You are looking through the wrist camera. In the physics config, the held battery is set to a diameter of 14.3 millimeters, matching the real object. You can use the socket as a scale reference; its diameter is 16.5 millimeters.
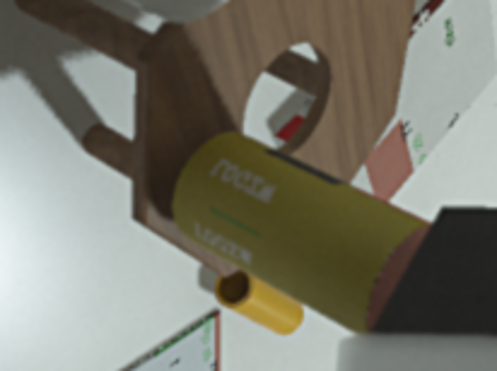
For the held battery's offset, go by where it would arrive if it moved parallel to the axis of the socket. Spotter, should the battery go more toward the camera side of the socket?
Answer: No
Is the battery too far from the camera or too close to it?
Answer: Too close to the camera, by 7.8 mm.
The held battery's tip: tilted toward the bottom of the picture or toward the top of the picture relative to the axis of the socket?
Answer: down
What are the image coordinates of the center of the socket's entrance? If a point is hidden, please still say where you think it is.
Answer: (289, 104)
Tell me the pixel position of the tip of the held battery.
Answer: (217, 186)
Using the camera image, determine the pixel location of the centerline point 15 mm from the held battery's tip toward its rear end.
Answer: (309, 234)
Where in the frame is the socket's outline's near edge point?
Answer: (256, 82)
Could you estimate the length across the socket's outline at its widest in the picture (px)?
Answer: 127 px
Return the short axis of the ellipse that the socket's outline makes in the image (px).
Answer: 74 px
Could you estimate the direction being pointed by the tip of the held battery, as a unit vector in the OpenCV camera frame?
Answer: [-0.80, -0.36, 0.48]
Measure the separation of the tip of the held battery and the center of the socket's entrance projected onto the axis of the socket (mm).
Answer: 2.0 mm
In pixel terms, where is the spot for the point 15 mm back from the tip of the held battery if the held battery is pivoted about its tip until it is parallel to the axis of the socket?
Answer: (310, 240)
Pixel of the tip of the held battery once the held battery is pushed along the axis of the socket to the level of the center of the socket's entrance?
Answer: (205, 179)
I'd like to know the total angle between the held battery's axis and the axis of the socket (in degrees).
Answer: 4°
